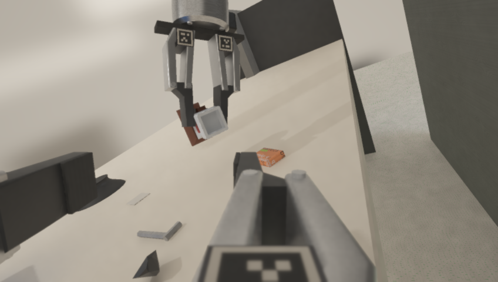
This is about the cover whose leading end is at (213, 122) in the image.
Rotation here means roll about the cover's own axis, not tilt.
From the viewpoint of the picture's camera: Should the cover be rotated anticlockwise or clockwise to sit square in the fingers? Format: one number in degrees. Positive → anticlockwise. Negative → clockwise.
-22
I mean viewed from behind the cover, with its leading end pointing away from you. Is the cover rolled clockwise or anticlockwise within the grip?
clockwise
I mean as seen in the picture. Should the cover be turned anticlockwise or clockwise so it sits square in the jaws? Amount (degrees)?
clockwise, 22 deg
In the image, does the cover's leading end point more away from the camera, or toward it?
toward
